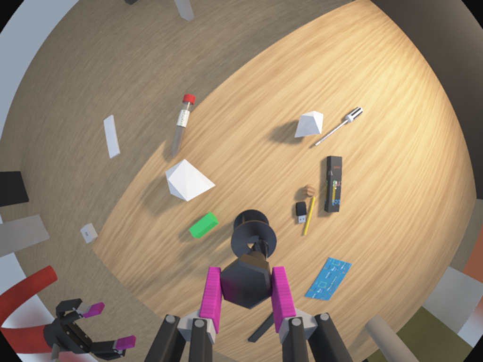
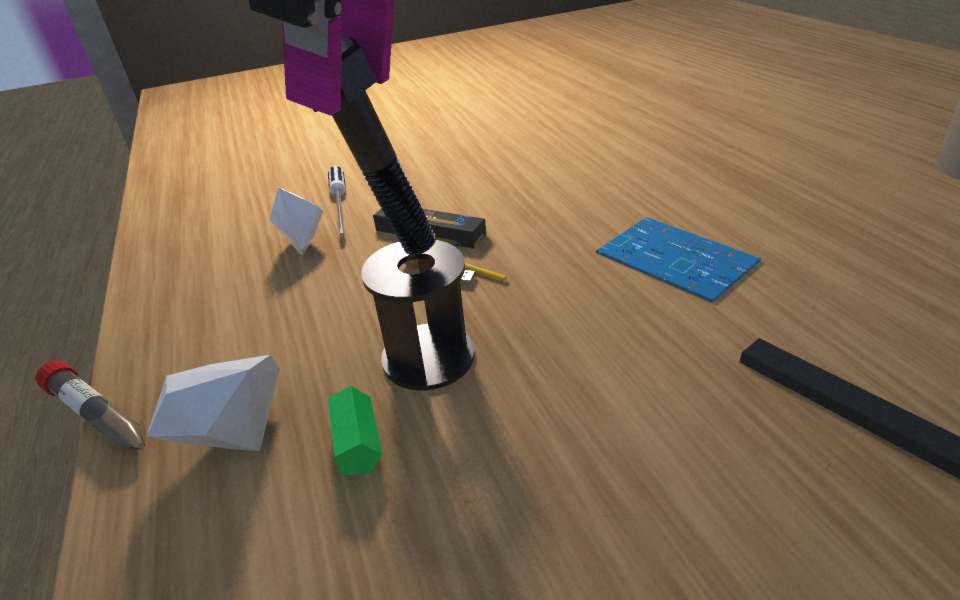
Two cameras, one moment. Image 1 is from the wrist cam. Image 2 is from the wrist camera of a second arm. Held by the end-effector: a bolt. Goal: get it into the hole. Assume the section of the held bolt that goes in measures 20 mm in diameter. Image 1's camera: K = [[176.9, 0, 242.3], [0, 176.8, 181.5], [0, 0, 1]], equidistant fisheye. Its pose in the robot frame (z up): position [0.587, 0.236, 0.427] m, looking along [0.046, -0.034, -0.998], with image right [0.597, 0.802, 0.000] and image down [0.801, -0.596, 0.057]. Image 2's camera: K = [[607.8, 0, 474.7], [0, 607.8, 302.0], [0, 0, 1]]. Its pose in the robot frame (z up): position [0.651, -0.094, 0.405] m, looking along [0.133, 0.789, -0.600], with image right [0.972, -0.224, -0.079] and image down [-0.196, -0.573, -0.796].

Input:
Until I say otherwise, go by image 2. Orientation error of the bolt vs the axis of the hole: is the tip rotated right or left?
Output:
right
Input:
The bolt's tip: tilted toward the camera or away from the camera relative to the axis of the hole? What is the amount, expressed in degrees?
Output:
away, 3°
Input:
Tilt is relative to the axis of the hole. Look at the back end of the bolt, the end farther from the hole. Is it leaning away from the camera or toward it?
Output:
Toward it
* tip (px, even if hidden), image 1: (260,247)
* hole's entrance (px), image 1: (256,243)
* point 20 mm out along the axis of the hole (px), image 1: (257,250)
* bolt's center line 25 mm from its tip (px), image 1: (258,252)
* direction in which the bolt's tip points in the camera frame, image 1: [0.19, 0.14, 0.97]
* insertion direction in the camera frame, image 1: [0.00, -0.06, 1.00]
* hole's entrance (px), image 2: (416,263)
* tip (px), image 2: (420,244)
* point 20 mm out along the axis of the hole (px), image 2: (411,232)
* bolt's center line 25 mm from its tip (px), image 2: (402,208)
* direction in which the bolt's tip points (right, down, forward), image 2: [0.33, 0.69, 0.64]
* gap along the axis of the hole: 9.8 mm
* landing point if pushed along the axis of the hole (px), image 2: (422,259)
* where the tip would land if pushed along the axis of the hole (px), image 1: (260,244)
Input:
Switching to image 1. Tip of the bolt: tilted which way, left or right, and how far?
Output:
8° to the right
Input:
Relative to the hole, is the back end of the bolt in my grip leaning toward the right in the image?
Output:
No
